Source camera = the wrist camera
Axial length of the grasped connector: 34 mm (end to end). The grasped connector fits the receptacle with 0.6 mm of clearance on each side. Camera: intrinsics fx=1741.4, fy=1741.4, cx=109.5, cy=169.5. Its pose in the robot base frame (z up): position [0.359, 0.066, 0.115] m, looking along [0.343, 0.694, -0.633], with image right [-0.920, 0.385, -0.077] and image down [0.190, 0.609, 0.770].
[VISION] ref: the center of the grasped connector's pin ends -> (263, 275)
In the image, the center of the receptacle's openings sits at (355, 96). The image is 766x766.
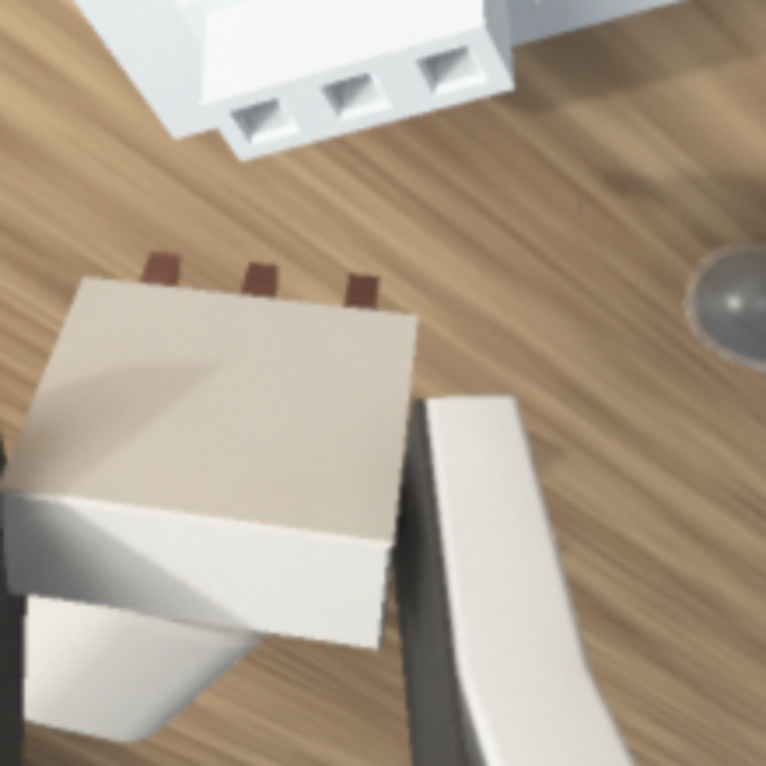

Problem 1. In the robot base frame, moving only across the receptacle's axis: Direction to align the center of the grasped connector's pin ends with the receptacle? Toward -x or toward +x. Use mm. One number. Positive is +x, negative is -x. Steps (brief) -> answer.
Move to the right ≈ 7.3 mm, along [-0.95, 0.31, 0.00]
Move further from the camera ≈ -8.1 mm, along [0.31, 0.95, 0.00]
x: 7.3 × -0.95 + -8.1 × 0.31 = -9.4 mm
Answer: -9.4
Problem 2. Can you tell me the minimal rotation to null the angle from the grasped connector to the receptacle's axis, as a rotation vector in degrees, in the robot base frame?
[-21, 0, 0]
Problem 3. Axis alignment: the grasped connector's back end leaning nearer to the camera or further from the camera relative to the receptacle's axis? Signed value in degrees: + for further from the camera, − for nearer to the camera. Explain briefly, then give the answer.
If it were straight, the grasped connector would be seen about 54° from end-on
It's seen about 34° from end-on
Its back end leans 54 - 34 = 20° nearer to the camera, so its tip points further from the camera
Answer: -20
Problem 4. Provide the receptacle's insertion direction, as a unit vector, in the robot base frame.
[0.00, 0.00, -1.00]
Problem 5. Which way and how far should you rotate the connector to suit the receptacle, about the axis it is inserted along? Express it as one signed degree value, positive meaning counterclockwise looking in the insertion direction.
+24°
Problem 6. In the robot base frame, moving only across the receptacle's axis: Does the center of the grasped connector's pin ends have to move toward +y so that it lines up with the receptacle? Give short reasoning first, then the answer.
Move to the right ≈ 7.3 mm, along [-0.95, 0.31, 0.00]
Move further from the camera ≈ -8.1 mm, along [0.31, 0.95, 0.00]
y: 7.3 × 0.31 + -8.1 × 0.95 = -5.4 mm
Answer: No
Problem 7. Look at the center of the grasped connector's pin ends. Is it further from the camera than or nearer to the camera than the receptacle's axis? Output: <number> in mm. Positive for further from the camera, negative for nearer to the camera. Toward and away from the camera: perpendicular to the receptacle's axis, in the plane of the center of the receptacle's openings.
8.1
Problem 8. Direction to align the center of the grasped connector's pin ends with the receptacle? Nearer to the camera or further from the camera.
Nearer
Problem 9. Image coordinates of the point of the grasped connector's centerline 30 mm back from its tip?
(200, 525)
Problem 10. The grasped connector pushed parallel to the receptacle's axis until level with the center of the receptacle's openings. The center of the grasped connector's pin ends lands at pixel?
(266, 160)
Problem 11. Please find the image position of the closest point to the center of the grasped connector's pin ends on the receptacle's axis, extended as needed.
(358, 214)
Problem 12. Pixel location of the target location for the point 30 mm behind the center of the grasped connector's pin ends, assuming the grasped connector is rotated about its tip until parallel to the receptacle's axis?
(254, 626)
